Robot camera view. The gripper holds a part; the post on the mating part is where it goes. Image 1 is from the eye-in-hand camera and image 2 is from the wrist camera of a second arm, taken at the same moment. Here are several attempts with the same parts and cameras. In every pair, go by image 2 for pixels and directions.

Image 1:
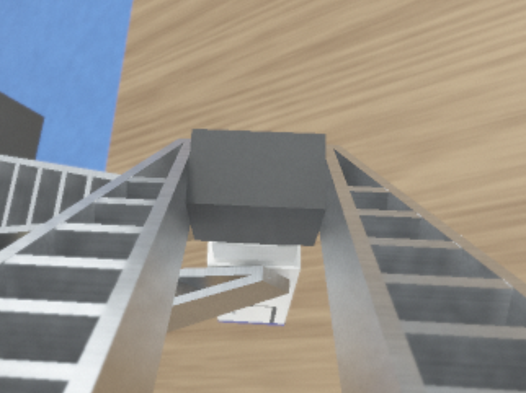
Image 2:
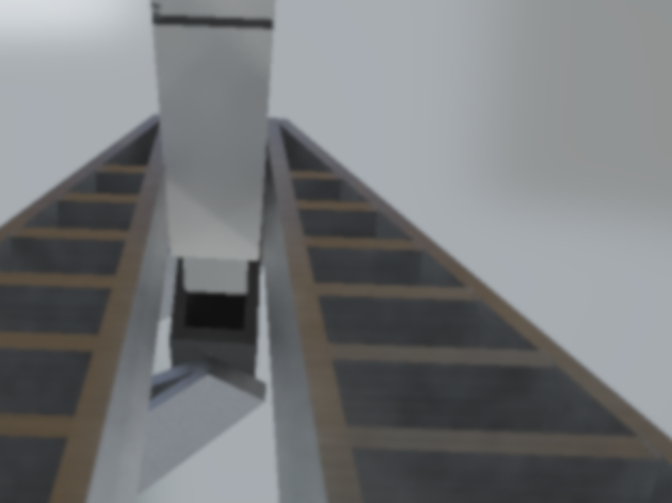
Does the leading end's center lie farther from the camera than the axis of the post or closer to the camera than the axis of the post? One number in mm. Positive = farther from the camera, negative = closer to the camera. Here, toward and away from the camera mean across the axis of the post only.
0

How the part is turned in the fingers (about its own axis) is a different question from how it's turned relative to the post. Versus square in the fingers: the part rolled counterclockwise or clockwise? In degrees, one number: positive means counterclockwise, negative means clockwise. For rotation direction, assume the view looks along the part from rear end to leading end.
0.0

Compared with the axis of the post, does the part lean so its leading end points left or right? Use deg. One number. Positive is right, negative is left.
0.2

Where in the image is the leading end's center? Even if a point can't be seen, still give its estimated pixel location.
[217, 276]

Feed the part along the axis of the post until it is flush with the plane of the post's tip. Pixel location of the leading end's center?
[217, 239]

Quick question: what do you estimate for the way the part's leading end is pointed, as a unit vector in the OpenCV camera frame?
[-0.01, -0.64, -0.77]

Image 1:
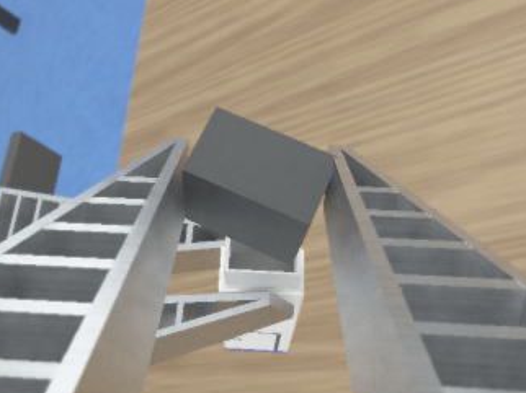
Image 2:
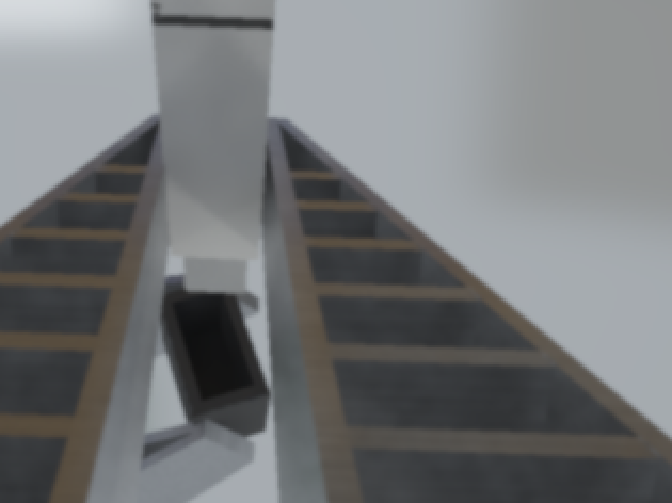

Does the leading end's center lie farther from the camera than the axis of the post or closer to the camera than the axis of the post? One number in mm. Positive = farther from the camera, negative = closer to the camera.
-3

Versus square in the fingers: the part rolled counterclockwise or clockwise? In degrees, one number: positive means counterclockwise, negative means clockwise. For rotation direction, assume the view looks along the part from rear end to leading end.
-21.1

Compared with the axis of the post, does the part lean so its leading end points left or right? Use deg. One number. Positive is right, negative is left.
0.0

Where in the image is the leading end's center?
[211, 342]

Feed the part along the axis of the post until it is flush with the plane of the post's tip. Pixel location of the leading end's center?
[210, 257]

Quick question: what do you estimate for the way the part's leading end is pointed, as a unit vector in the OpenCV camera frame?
[-0.01, -0.57, -0.82]

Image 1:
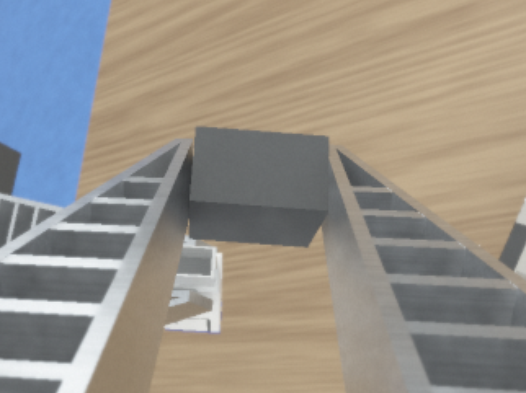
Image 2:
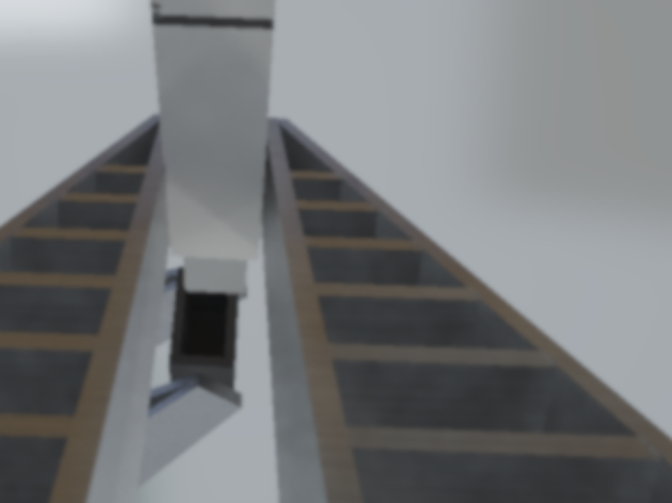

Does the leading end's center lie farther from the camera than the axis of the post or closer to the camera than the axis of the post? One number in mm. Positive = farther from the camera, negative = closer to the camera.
18

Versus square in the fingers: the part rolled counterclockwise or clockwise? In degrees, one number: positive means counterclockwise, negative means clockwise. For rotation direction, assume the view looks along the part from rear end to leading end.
0.0

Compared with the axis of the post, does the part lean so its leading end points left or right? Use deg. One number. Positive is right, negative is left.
-0.3

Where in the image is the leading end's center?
[205, 314]

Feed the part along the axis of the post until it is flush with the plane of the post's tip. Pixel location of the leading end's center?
[201, 153]

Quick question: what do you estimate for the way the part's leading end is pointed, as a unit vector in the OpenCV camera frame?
[-0.01, -0.60, -0.80]

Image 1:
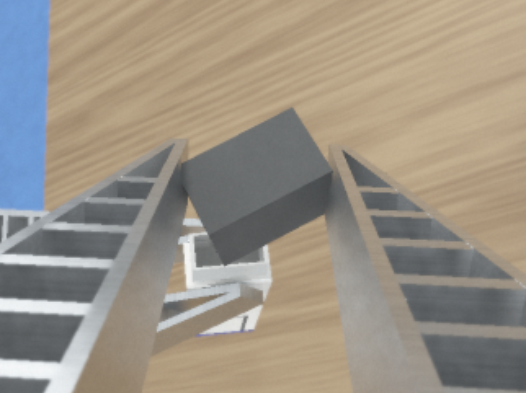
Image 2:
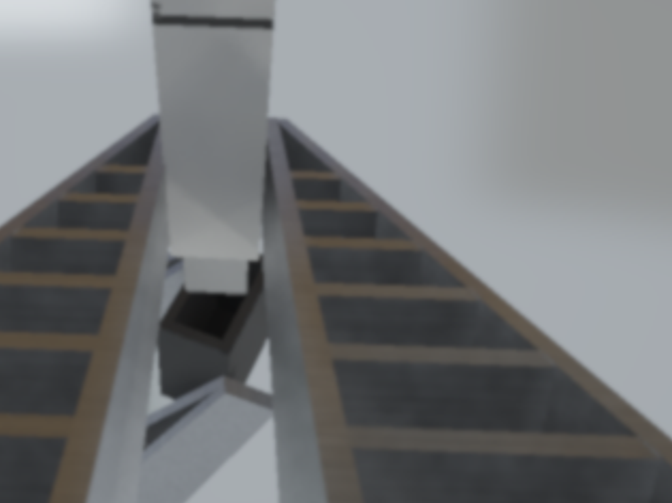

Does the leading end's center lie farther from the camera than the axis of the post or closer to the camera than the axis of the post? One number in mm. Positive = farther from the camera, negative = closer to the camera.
6

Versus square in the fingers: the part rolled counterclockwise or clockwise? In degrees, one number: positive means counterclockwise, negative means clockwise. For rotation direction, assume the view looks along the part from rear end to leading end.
30.0

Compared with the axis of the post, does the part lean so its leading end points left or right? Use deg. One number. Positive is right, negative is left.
0.7

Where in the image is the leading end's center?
[219, 291]

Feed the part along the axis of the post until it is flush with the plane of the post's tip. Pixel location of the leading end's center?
[220, 209]

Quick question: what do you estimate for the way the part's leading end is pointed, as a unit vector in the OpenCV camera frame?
[0.00, -0.74, -0.67]

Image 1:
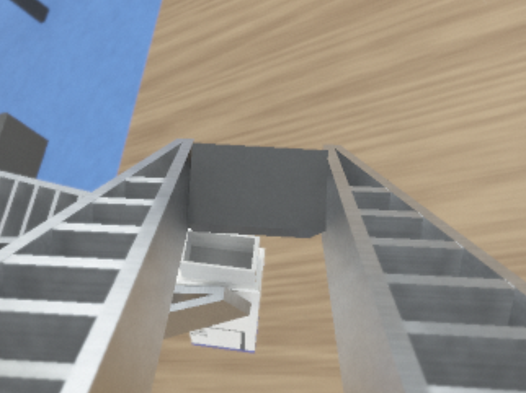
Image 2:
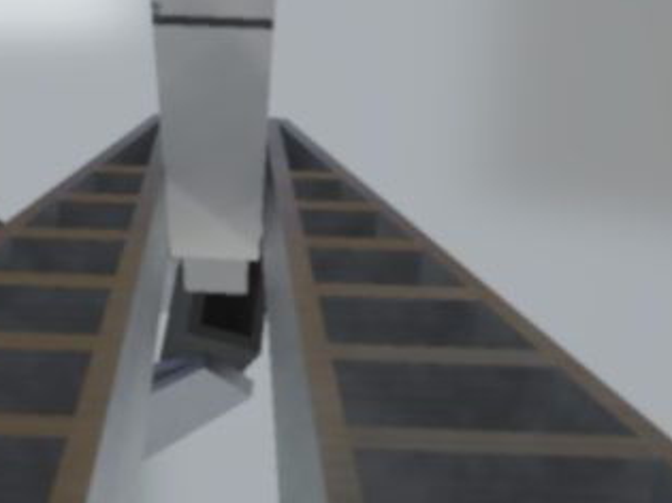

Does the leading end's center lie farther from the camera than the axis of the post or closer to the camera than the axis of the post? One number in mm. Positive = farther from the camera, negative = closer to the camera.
8

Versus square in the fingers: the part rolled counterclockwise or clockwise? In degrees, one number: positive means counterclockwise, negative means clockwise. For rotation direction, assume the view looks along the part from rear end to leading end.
-0.4

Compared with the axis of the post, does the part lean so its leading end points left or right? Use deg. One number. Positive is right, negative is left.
17.3

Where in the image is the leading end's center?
[233, 283]

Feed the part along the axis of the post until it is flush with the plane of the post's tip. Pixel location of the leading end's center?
[235, 201]

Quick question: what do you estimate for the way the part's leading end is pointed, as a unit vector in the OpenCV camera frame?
[0.29, -0.54, -0.79]

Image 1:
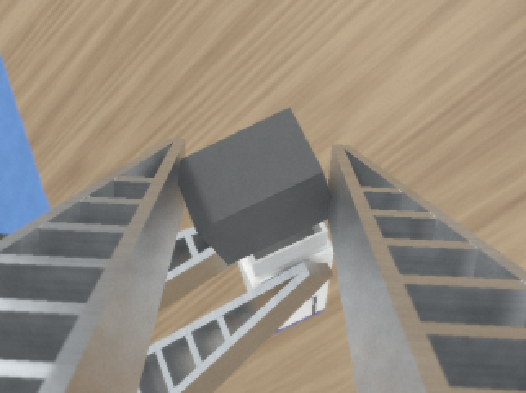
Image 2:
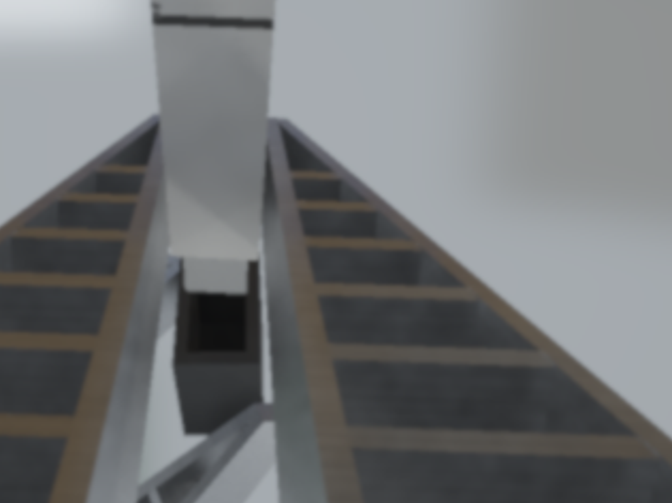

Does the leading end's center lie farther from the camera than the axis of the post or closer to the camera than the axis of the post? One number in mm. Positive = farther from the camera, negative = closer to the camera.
-3

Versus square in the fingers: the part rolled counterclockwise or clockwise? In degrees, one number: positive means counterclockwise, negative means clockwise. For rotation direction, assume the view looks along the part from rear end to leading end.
24.8

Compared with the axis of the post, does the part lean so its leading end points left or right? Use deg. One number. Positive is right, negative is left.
-3.5

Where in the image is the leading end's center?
[218, 303]

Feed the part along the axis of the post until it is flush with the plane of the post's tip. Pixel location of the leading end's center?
[217, 252]

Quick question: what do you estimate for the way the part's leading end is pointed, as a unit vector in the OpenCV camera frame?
[-0.07, -0.74, -0.67]
